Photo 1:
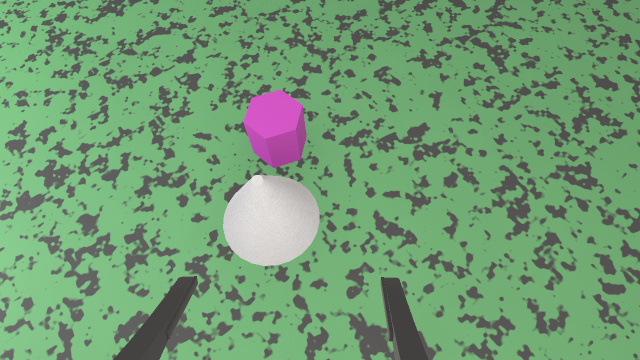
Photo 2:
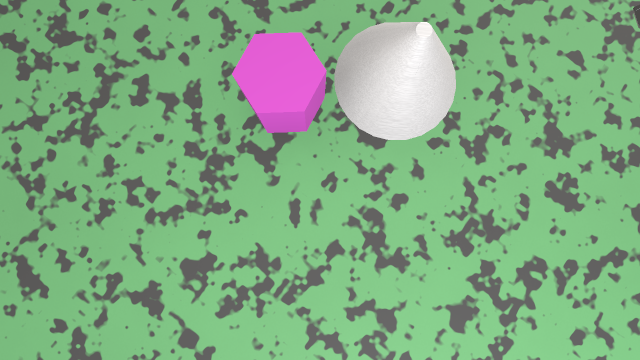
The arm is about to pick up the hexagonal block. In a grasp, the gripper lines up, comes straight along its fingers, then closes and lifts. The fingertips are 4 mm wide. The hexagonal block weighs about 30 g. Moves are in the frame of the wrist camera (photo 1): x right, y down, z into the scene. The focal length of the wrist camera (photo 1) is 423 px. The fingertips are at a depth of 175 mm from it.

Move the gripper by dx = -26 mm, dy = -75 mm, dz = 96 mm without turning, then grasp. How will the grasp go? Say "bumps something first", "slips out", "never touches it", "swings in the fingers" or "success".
success
